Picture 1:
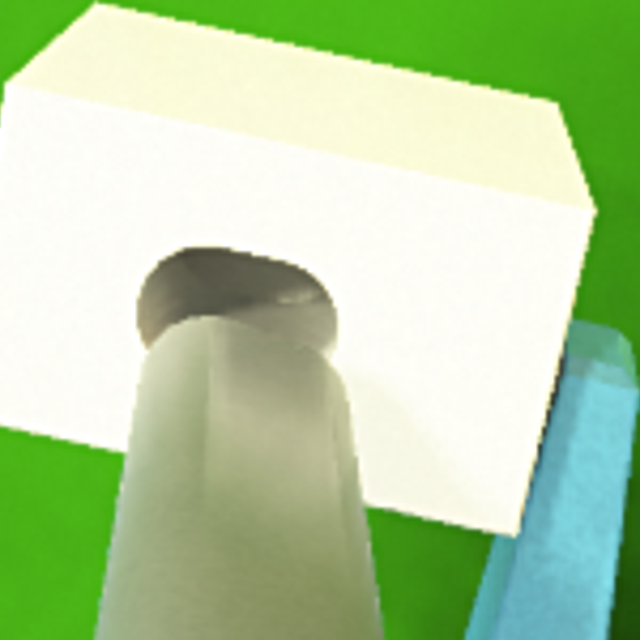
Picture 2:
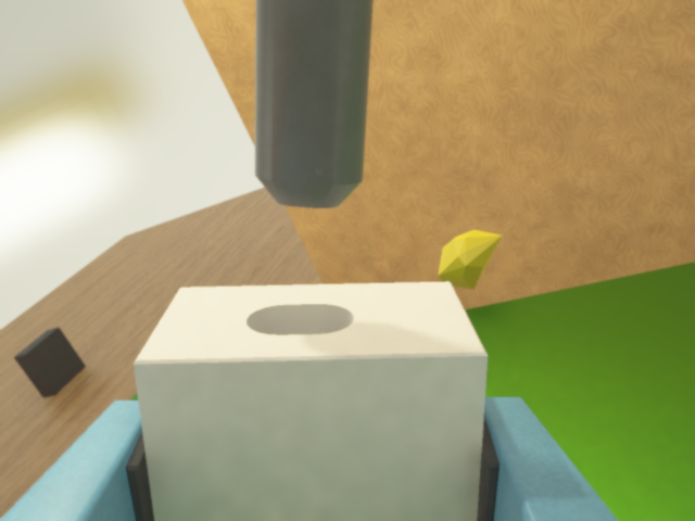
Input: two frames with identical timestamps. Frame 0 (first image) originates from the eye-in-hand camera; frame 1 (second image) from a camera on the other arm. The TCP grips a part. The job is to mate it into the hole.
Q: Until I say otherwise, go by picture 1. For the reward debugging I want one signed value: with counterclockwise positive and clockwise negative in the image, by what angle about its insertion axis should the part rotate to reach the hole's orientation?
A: 8.9°

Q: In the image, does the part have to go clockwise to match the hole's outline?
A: No.

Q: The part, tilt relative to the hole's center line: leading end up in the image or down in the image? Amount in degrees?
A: Down, 0.2 degrees

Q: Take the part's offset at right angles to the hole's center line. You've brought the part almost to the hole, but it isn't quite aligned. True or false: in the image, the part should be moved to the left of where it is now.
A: True

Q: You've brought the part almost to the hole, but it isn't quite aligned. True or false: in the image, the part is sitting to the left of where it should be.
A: False
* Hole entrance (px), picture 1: (237, 321)
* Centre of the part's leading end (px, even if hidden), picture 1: (243, 385)
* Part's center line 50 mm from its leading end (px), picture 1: (242, 610)
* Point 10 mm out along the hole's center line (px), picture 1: (228, 350)
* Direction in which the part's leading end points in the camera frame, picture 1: [-0.02, -0.21, 0.98]
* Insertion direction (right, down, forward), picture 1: [0.05, -0.21, 0.98]
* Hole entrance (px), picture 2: (300, 318)
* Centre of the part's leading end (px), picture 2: (308, 202)
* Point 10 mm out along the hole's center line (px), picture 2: (297, 260)
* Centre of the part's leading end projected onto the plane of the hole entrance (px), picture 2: (311, 318)
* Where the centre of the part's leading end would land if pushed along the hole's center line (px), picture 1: (259, 325)
